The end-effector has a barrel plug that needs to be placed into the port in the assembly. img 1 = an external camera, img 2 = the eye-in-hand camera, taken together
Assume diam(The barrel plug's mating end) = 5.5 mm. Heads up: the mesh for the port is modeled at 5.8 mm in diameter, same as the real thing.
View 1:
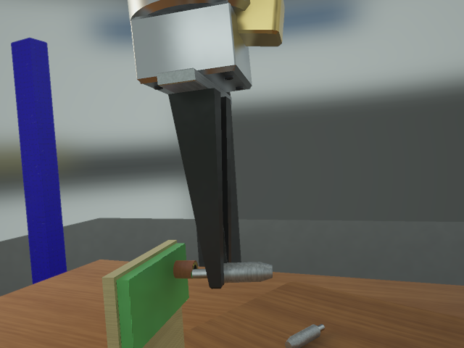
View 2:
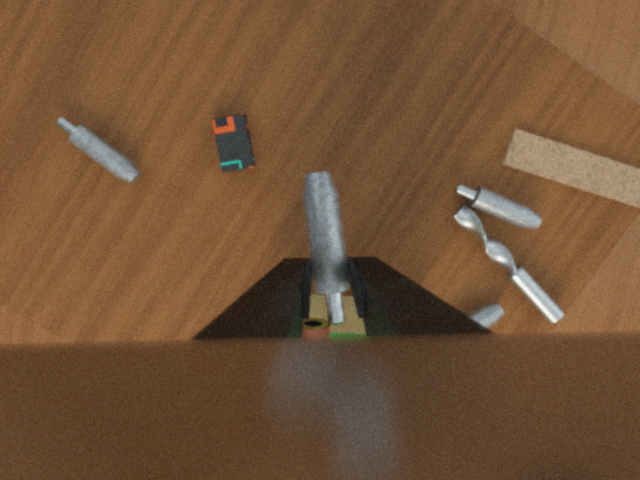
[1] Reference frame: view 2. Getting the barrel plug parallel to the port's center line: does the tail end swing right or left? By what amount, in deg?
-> right, 10°

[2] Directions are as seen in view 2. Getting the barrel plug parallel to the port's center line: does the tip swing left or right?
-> left

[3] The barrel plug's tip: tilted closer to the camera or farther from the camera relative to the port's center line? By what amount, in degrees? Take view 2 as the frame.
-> 0°

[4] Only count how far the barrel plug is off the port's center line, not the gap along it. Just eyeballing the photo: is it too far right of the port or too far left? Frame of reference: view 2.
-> It's too far right.

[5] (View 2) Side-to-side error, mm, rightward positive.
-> 7.5 mm
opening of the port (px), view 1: (195,269)
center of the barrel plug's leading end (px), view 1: (191,274)
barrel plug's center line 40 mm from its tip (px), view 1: (259,271)
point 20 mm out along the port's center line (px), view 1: (226,269)
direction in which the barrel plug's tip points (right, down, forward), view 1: [-1.00, 0.05, 0.07]
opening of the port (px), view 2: (313,323)
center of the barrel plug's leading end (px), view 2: (336,322)
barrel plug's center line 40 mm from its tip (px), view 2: (320,196)
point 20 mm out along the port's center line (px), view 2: (315,261)
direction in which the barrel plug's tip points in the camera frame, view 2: [0.13, 0.98, 0.12]
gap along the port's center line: 0.5 mm
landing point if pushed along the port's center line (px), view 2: (336,324)
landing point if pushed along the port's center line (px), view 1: (190,274)
